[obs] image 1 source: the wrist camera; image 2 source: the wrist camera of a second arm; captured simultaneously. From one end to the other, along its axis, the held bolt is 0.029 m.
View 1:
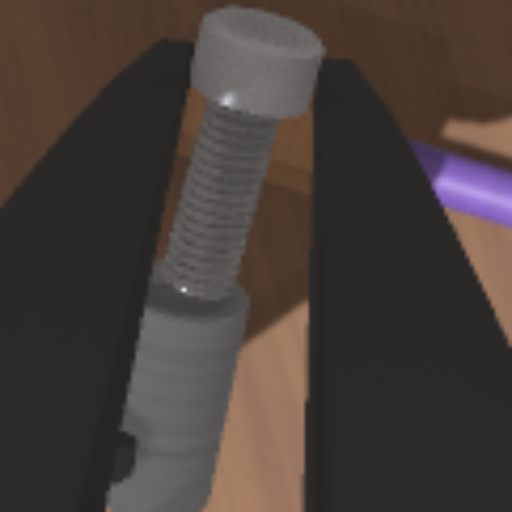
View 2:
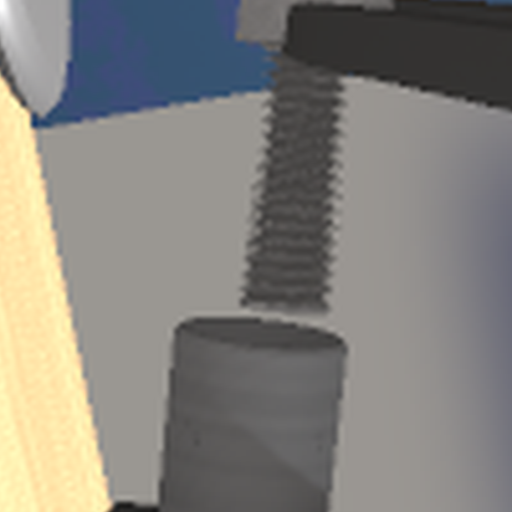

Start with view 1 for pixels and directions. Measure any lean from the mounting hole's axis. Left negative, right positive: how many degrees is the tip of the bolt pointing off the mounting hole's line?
-4°
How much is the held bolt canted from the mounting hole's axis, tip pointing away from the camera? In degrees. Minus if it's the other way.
0
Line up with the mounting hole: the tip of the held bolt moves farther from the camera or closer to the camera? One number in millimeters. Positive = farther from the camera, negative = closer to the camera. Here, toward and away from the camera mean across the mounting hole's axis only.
1.6
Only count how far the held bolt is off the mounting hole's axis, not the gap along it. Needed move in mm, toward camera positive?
-1.6 mm
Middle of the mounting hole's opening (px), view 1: [183, 288]
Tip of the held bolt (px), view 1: [196, 281]
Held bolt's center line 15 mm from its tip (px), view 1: [231, 152]
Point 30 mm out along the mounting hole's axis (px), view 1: [233, 22]
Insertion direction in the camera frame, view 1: [-0.19, 0.94, 0.29]
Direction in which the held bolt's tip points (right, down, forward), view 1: [-0.26, 0.92, 0.28]
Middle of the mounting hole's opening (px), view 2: [261, 332]
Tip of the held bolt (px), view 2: [283, 309]
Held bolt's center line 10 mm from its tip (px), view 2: [296, 189]
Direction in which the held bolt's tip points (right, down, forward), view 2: [-0.10, 0.98, 0.17]
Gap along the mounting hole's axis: 1.9 mm
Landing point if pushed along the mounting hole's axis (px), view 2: [281, 332]
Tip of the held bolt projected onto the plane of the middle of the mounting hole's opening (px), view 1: [193, 297]
